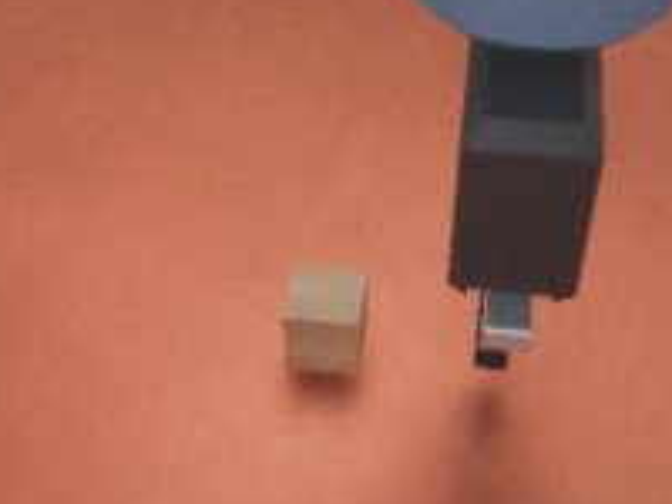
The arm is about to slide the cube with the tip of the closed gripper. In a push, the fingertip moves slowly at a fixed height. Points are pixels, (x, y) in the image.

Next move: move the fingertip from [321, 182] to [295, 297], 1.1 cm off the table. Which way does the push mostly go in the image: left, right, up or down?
down

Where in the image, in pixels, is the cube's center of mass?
[326, 320]

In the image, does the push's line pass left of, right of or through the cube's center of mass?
Left of it

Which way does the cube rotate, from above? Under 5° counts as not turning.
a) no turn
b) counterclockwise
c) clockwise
b
